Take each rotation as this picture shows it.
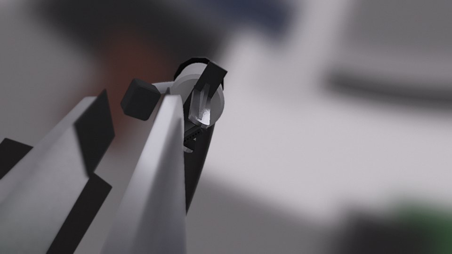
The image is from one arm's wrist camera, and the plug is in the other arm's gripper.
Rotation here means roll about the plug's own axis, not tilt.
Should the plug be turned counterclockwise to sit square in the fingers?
yes
